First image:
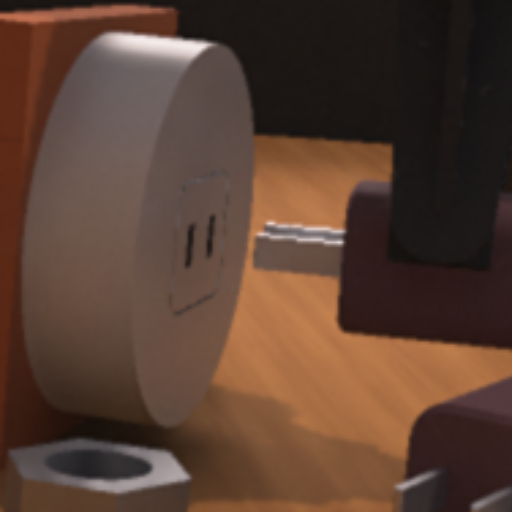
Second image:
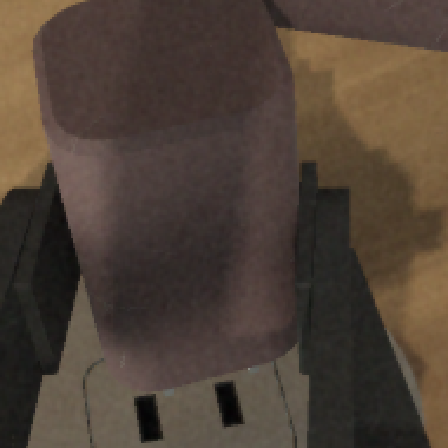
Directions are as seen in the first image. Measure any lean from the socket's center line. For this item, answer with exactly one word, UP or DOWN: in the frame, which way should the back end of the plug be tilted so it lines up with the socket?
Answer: DOWN
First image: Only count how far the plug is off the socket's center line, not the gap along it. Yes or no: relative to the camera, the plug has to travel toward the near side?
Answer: No
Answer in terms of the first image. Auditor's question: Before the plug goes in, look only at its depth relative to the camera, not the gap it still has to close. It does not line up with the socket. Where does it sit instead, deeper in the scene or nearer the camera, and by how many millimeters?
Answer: Nearer the camera, 2.4 mm
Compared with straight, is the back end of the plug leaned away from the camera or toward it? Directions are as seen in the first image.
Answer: Away from the camera
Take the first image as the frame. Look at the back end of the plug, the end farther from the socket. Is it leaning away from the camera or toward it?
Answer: Away
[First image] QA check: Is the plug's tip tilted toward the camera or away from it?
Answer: The tip is tilted 8° toward the camera.
